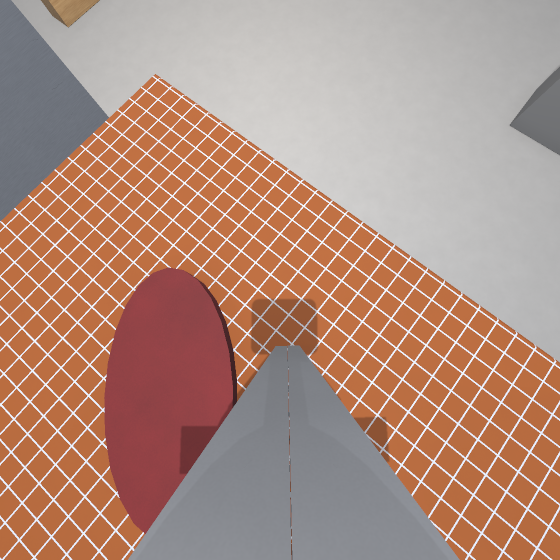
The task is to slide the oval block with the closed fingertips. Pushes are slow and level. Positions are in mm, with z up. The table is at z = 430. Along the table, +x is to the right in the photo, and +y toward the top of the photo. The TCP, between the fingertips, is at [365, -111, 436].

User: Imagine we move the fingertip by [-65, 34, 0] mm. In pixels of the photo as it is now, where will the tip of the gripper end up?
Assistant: [185, 297]

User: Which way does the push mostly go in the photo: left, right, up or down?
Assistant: left

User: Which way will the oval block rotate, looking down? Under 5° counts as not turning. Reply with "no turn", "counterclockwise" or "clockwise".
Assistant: counterclockwise

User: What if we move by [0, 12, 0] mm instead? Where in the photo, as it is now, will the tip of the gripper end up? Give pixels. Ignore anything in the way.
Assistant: [287, 333]

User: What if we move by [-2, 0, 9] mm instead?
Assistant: [284, 354]

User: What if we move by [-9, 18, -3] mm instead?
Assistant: [273, 323]

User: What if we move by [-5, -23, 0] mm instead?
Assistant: [280, 393]
